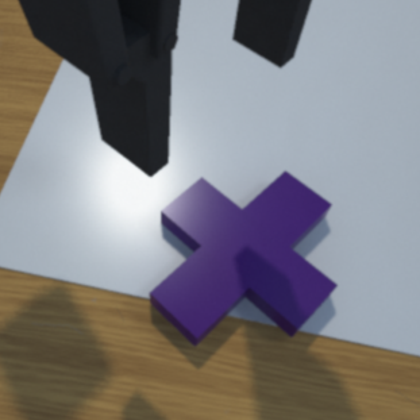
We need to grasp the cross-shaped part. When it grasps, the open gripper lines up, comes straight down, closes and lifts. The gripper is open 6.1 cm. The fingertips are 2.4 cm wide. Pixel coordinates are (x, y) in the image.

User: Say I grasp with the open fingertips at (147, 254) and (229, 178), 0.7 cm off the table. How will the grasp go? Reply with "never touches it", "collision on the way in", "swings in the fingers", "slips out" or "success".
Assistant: success
